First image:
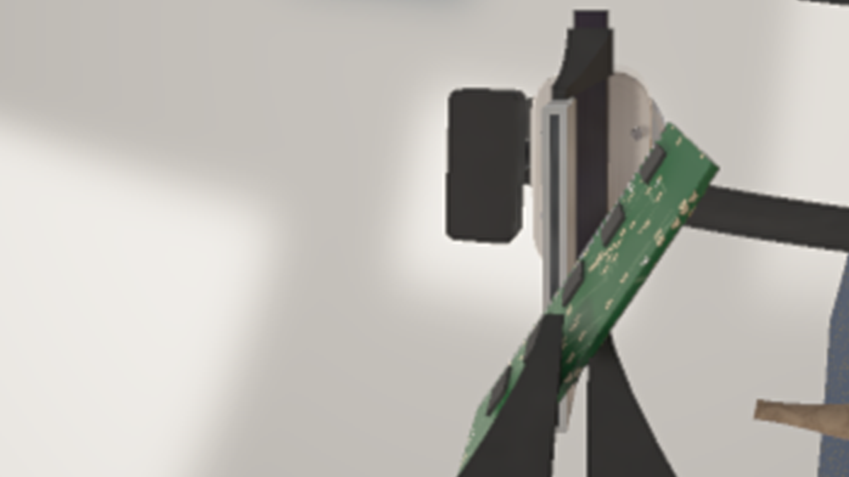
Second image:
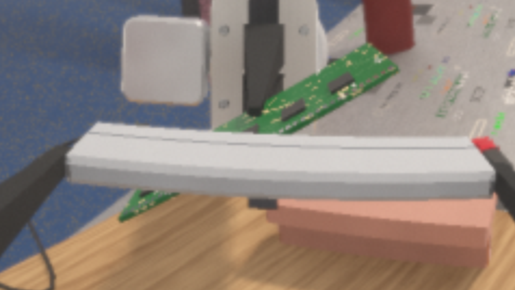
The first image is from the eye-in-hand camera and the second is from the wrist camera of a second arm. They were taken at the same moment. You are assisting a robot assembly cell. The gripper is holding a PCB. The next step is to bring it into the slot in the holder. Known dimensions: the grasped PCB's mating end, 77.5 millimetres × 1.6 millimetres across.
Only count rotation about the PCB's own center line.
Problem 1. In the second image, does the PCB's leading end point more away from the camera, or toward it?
Toward
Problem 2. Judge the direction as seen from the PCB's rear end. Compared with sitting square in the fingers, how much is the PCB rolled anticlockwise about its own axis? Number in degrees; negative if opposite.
-30
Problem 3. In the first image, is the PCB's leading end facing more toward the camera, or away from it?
Away
